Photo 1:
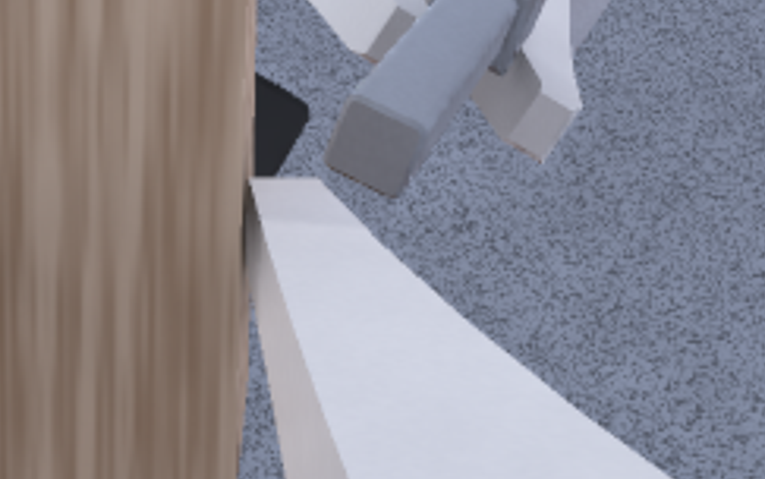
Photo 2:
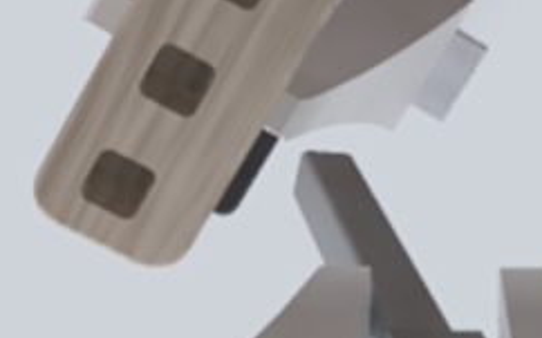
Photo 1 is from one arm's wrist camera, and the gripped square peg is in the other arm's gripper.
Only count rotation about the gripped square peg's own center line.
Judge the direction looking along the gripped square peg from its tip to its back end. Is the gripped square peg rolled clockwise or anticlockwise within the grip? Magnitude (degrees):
14 degrees anticlockwise
